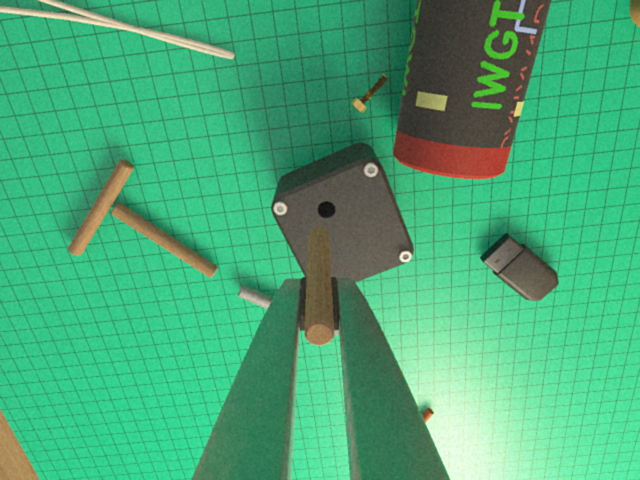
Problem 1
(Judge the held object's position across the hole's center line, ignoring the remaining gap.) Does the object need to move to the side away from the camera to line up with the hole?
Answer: Yes
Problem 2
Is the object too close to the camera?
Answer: Yes.
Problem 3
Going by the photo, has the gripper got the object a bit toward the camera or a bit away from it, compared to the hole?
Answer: A bit toward the camera, 2 mm.
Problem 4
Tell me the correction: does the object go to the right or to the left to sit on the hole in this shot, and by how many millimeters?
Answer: To the right, 4 millimeters
